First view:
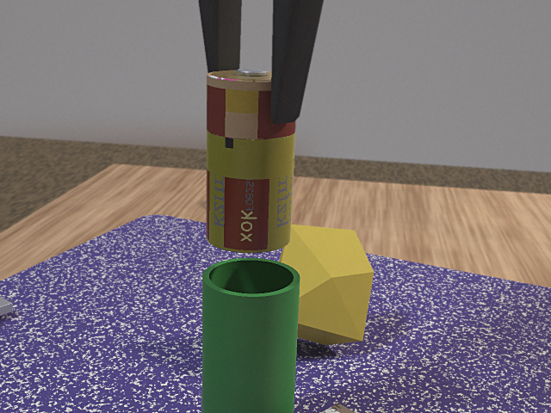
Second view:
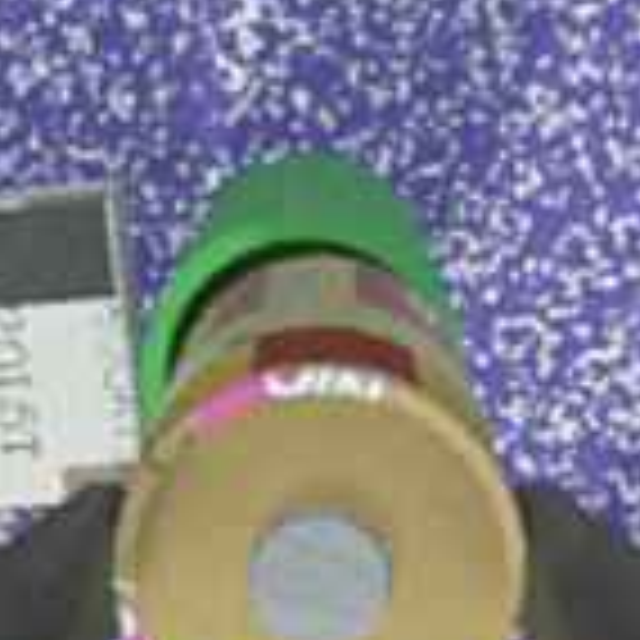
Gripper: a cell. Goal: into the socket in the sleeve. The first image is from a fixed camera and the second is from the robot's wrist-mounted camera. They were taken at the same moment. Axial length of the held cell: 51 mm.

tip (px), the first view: [248, 238]
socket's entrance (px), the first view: [251, 275]
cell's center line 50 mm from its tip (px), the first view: [252, 74]
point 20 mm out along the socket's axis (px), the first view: [252, 215]
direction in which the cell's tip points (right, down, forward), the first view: [-0.03, 0.95, 0.30]
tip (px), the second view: [322, 406]
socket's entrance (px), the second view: [304, 381]
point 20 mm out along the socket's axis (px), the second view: [302, 430]
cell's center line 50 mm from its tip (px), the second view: [319, 577]
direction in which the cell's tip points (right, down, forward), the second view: [0.00, -0.29, 0.96]
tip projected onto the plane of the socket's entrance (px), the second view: [322, 378]
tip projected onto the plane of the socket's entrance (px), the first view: [247, 274]
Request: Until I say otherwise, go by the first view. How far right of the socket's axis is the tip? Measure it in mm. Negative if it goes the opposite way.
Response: -1.2
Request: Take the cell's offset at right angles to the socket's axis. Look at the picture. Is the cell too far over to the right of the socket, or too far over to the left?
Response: left
